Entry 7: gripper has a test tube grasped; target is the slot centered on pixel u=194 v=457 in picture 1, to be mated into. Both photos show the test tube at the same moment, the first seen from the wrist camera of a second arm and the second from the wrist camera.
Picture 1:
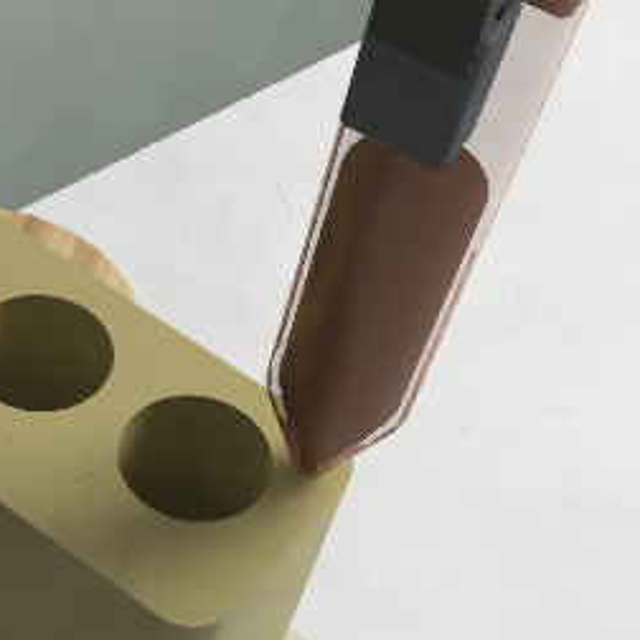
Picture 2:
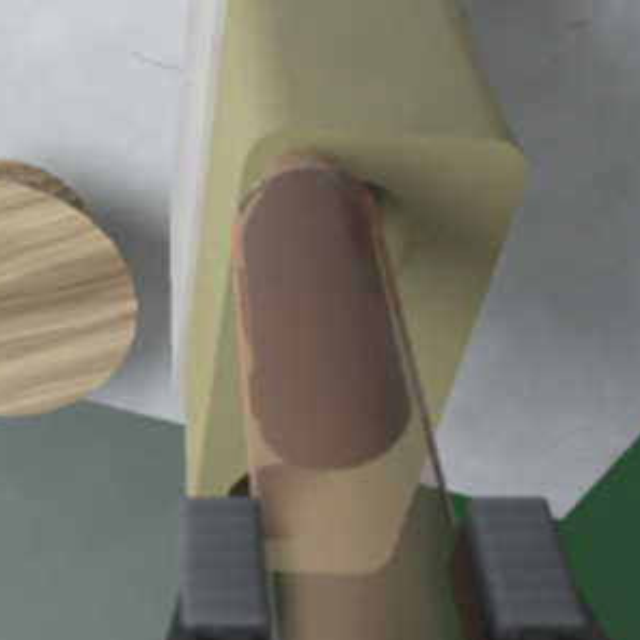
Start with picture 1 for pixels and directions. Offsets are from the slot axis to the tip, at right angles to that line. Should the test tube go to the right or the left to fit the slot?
It should go to the left.

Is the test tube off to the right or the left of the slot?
It's off to the right.

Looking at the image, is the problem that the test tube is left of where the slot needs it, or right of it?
It's right of it.
